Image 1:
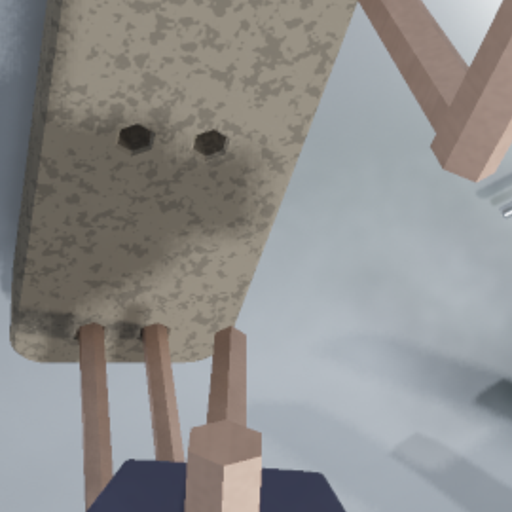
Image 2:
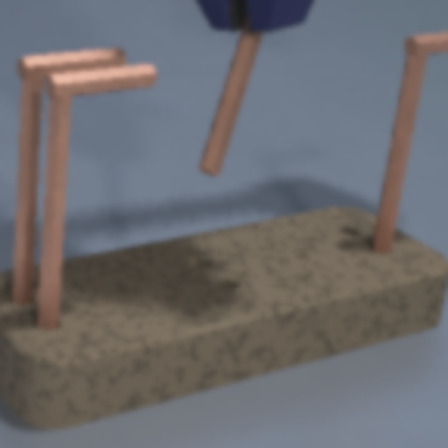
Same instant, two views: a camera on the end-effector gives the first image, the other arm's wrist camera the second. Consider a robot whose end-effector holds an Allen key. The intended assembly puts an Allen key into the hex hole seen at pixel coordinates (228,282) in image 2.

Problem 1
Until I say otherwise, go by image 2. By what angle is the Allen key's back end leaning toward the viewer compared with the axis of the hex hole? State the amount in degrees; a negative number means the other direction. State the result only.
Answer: -31
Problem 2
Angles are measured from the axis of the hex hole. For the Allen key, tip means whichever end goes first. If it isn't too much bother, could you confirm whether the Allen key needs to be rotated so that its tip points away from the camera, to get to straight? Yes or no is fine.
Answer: Yes
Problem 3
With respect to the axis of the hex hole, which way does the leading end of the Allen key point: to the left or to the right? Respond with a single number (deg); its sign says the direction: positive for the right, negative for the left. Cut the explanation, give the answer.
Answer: -10
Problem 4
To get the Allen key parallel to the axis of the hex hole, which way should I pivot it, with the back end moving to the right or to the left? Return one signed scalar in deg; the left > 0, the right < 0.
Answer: 10
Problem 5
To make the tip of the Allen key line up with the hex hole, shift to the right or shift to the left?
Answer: Right
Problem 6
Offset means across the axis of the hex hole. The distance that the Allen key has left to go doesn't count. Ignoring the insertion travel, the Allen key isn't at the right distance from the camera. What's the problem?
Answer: It's too close to the camera.
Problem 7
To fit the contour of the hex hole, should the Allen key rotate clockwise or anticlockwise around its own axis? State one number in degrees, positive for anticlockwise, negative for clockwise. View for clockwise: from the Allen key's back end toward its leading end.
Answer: -9
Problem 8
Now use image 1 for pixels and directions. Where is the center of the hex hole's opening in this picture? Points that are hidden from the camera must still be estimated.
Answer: (210, 145)
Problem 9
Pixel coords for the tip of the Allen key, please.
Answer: (230, 341)
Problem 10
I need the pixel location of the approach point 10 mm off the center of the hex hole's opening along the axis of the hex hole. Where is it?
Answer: (218, 180)
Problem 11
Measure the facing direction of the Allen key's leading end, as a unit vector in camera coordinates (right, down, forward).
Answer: [0.04, -0.11, 0.99]
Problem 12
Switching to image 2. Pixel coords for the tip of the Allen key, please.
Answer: (208, 172)
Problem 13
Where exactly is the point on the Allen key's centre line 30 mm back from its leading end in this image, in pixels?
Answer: (240, 69)
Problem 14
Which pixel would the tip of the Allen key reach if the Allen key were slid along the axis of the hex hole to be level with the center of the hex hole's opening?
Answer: (195, 290)
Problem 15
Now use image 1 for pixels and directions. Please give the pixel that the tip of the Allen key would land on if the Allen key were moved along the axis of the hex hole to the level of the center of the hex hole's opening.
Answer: (198, 189)
